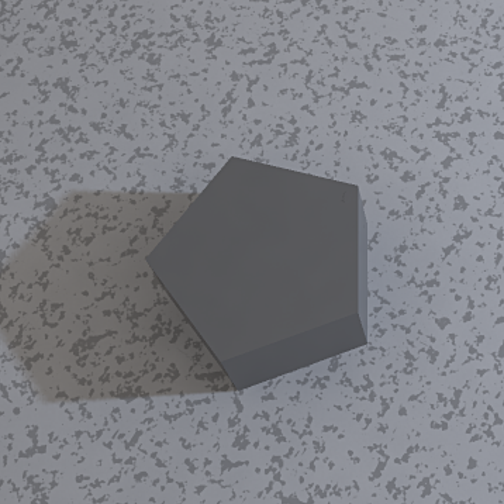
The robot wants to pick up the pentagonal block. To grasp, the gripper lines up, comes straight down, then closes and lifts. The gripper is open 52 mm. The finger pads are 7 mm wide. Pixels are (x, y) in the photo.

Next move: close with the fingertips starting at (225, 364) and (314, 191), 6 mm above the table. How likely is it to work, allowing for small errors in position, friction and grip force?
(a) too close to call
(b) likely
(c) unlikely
a
